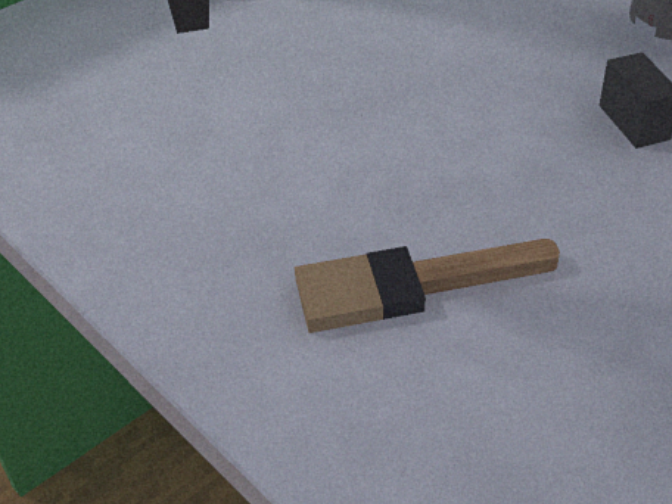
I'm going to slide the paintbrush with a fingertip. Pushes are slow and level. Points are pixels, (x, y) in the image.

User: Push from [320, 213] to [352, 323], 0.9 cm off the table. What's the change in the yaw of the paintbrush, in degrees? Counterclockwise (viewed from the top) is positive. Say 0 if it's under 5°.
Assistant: 33
